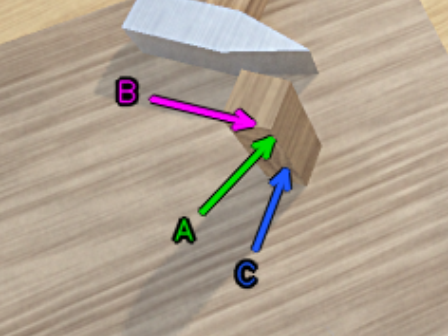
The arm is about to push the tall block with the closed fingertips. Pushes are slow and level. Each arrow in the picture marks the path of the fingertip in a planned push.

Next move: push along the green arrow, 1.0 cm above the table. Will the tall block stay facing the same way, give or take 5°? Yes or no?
No
